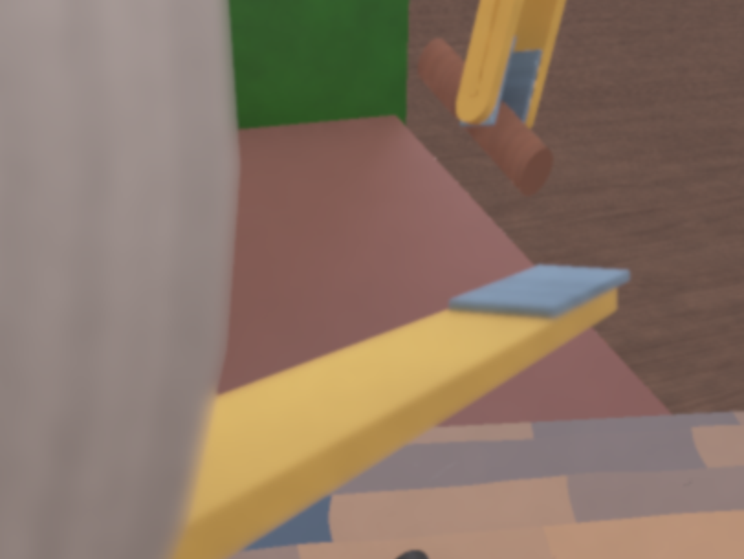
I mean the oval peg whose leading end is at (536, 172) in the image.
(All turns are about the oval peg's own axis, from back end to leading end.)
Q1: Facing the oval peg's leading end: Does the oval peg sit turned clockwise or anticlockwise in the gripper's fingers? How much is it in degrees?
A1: 17° anticlockwise

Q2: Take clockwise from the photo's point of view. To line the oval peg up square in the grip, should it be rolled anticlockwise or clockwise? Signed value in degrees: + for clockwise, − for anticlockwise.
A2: 17

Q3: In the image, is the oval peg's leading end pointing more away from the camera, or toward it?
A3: Toward
